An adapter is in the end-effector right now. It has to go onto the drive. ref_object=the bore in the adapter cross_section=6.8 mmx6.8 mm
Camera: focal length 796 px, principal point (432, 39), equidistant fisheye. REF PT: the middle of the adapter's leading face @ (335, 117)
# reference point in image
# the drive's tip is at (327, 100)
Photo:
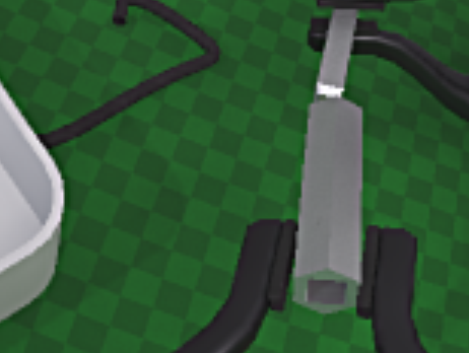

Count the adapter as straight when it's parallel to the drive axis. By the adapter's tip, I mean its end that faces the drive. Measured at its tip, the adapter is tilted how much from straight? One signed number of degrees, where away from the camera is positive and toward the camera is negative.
+6.0°
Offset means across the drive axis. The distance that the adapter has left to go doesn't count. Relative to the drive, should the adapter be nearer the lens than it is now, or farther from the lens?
Farther
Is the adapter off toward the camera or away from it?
toward
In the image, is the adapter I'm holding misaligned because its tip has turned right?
No
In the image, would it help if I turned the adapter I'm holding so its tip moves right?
Yes
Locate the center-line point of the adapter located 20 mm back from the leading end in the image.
(331, 182)
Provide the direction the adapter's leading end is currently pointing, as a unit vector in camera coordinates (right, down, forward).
[-0.06, -0.56, 0.83]
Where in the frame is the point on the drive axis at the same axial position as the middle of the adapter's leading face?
(322, 125)
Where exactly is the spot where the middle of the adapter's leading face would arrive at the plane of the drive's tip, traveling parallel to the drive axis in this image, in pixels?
(339, 92)
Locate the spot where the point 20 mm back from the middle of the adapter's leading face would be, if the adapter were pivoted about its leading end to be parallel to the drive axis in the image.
(322, 187)
